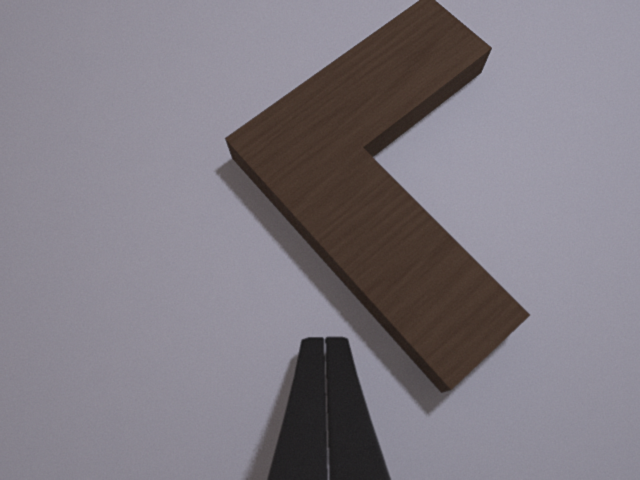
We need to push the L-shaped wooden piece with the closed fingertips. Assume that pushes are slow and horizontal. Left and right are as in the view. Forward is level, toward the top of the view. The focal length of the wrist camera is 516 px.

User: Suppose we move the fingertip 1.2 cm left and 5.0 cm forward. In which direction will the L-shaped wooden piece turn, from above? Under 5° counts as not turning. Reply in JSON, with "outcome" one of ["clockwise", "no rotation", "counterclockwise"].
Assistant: {"outcome": "clockwise"}

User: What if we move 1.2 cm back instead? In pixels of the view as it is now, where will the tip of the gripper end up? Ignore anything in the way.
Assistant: [325, 395]

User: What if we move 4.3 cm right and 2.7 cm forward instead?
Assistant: [489, 239]
